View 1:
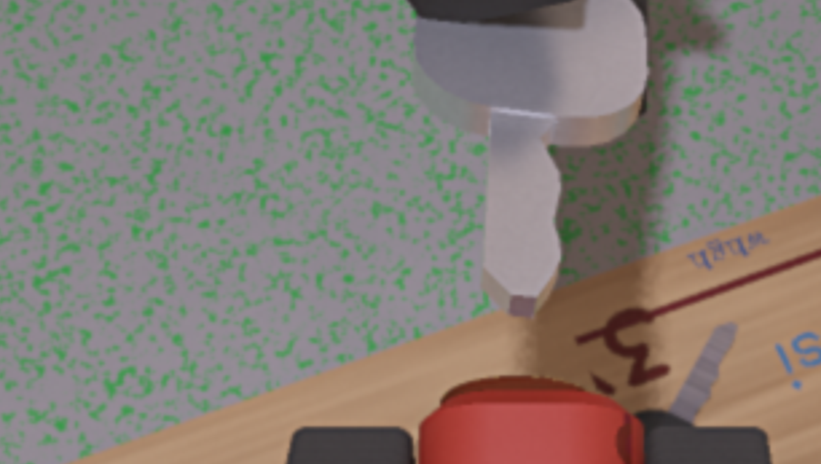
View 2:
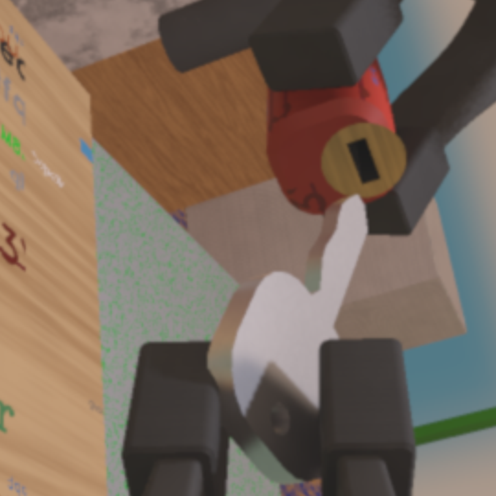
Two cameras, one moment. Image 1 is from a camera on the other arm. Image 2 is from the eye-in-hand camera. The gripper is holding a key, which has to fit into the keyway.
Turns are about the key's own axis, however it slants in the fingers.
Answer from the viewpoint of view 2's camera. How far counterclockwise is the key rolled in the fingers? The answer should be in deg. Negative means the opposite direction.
30
